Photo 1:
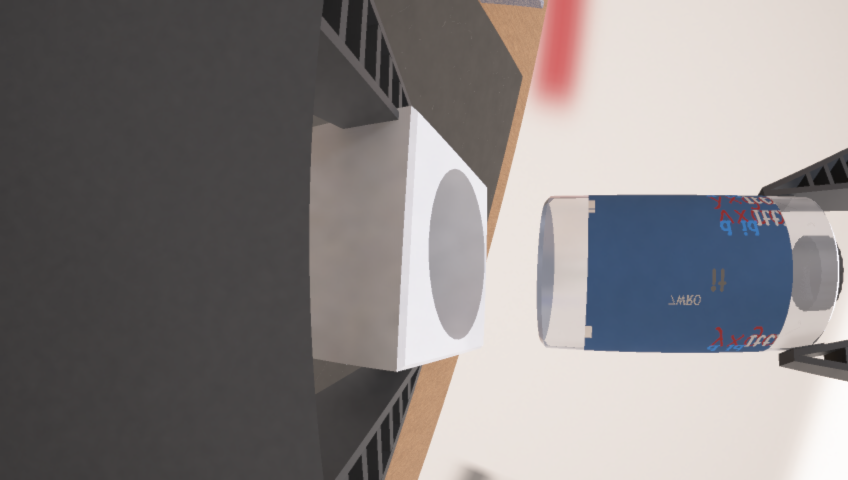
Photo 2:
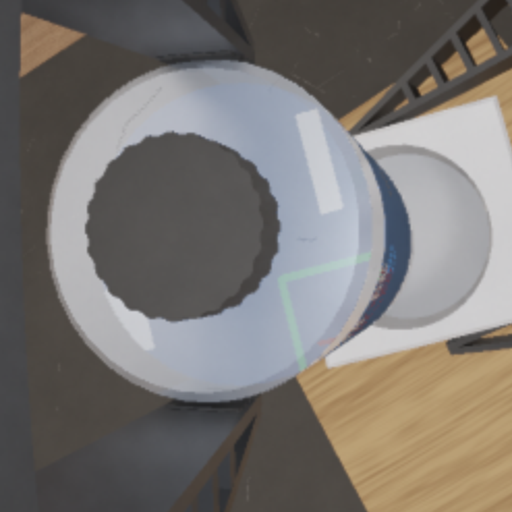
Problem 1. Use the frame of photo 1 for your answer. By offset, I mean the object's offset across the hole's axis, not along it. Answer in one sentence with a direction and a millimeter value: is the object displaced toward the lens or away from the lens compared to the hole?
It is displaced 22.0 mm away from the lens.

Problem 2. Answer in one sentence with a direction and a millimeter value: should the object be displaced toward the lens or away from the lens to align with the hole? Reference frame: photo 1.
It should be displaced 22.0 mm toward the lens.

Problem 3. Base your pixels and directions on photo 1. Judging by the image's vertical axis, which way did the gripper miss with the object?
Down

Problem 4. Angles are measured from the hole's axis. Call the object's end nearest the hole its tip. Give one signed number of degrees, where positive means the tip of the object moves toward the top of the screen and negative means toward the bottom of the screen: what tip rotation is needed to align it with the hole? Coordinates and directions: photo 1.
-2

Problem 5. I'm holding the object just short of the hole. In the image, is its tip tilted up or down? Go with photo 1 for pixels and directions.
Up

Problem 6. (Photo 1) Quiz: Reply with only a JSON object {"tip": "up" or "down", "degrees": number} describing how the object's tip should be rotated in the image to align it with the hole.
{"tip": "down", "degrees": 2}
